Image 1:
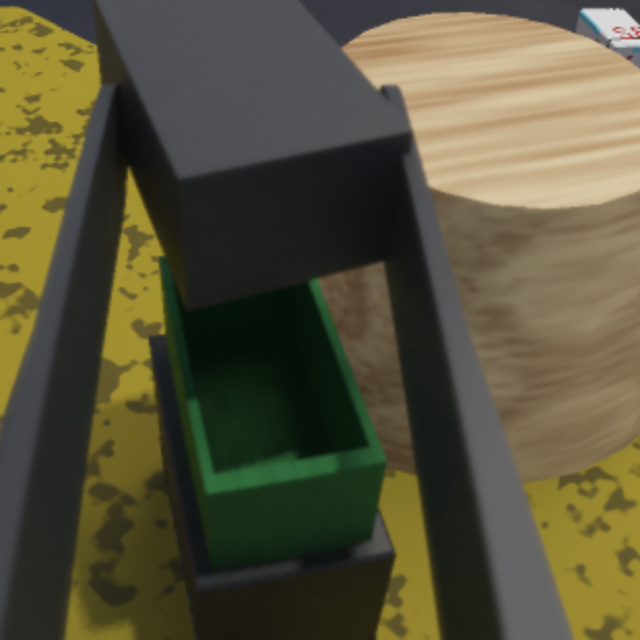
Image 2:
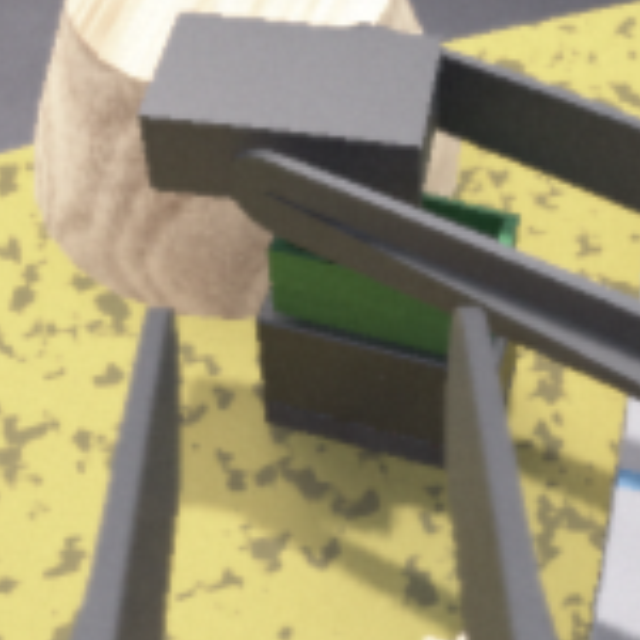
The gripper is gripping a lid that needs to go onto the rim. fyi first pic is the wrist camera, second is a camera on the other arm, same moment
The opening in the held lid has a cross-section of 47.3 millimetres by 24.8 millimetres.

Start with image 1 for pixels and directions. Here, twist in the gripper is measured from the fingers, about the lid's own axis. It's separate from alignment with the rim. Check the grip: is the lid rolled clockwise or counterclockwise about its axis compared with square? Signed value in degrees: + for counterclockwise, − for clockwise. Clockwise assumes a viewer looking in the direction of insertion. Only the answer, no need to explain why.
19
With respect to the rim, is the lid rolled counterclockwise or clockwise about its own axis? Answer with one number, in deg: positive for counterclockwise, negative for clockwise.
8
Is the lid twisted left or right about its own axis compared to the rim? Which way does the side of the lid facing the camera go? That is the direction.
Right
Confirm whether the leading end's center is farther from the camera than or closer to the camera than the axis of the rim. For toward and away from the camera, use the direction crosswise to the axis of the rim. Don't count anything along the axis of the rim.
Farther
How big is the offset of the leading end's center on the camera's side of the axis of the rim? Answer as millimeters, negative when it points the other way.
-19.7
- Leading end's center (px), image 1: (232, 172)
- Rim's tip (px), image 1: (260, 349)
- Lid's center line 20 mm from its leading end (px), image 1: (231, 55)
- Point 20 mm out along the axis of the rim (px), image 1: (261, 246)
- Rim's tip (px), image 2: (395, 231)
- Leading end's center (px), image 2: (297, 151)
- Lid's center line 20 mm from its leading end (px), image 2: (293, 77)
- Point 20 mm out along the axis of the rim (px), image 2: (396, 163)
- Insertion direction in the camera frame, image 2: [0.01, 0.55, 0.84]
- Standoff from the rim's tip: 17.4 mm
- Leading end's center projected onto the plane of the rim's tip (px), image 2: (300, 209)
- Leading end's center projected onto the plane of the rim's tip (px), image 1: (233, 259)
